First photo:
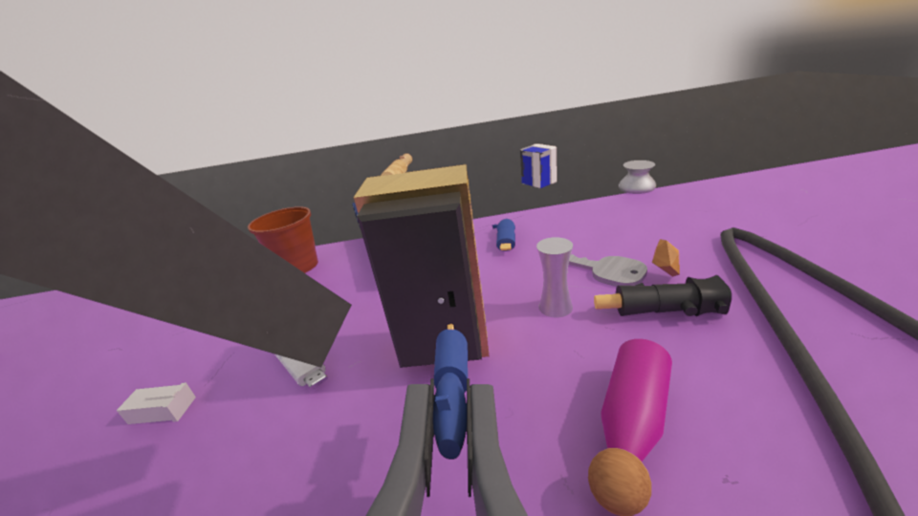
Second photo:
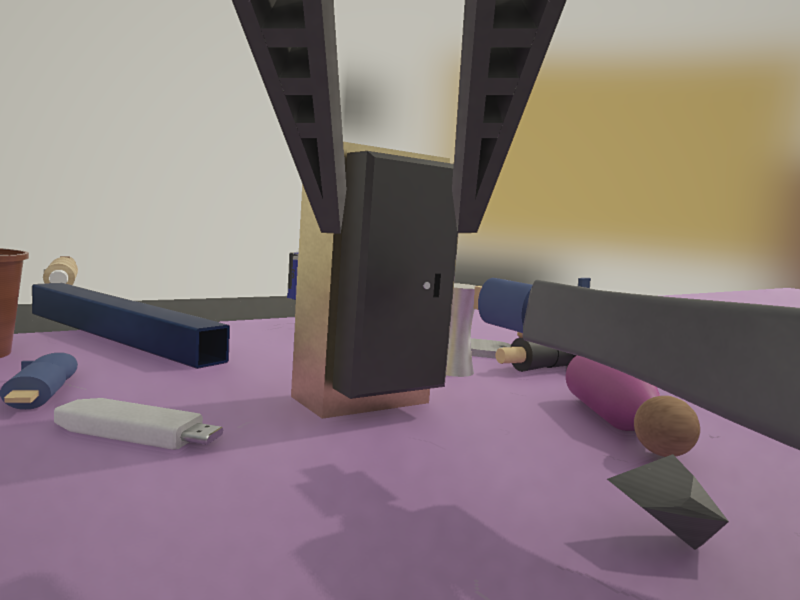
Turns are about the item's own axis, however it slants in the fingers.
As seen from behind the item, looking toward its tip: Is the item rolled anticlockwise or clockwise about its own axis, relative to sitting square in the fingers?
anticlockwise
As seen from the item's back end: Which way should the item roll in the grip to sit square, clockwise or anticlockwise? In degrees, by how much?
clockwise, 11°
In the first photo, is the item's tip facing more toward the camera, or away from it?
away
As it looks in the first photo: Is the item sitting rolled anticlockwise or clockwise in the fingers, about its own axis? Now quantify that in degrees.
anticlockwise, 11°
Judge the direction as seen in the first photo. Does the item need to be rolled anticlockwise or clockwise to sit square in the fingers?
clockwise
